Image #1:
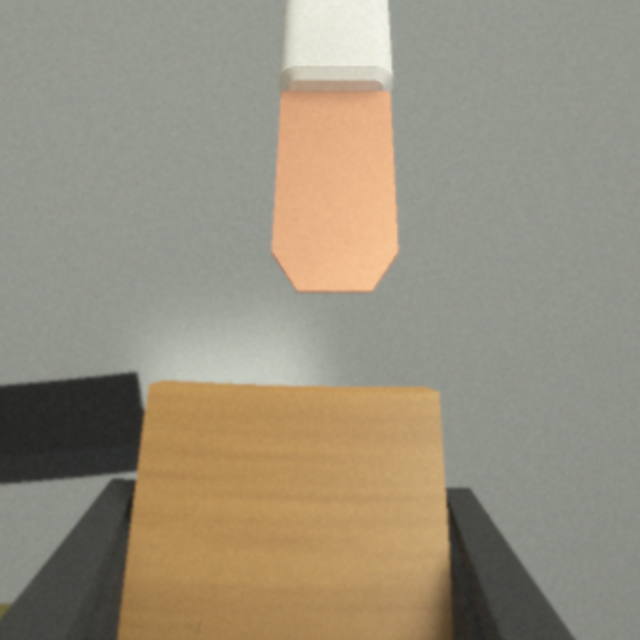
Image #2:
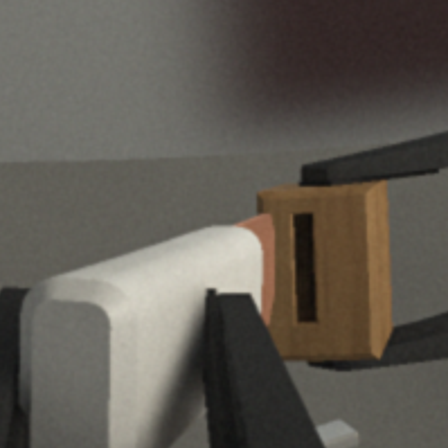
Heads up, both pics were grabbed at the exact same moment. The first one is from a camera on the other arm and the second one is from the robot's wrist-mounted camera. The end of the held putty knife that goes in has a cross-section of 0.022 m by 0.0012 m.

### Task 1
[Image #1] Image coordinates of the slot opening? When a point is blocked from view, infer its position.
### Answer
(305, 426)

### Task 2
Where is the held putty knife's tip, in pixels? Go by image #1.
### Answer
(334, 292)

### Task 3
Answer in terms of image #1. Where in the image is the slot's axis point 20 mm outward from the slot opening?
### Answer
(307, 316)

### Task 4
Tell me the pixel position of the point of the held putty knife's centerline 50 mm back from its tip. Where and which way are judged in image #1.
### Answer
(335, 81)

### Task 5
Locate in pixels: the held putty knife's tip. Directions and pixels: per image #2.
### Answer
(273, 264)

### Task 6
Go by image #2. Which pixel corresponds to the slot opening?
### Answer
(304, 269)

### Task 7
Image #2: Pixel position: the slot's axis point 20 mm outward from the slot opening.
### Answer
(289, 281)

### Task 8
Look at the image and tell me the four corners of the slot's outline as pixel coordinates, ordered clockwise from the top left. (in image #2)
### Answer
(292, 214), (312, 213), (315, 323), (295, 323)

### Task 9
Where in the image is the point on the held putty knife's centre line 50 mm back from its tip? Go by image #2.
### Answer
(222, 299)

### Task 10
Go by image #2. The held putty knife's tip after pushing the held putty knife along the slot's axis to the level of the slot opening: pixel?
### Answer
(294, 250)

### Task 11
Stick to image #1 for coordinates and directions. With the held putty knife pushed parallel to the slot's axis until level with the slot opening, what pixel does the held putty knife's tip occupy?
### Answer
(334, 431)

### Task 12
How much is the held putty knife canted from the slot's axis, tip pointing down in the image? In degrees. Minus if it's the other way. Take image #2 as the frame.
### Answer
1

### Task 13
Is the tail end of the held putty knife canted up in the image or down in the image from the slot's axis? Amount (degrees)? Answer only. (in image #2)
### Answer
up, 1°

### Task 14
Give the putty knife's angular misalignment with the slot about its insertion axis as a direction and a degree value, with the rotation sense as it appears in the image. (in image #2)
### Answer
clockwise 2 deg

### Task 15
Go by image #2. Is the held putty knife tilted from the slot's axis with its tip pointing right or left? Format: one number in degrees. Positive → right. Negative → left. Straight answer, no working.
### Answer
-1

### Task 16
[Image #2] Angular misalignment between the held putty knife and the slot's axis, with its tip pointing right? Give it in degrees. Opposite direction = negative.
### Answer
-1

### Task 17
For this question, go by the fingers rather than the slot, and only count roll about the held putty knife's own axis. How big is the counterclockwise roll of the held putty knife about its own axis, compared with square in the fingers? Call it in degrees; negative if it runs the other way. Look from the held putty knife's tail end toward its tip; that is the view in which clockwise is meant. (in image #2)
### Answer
0

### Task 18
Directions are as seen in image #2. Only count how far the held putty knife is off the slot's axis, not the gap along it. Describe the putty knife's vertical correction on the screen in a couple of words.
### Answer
Move it down
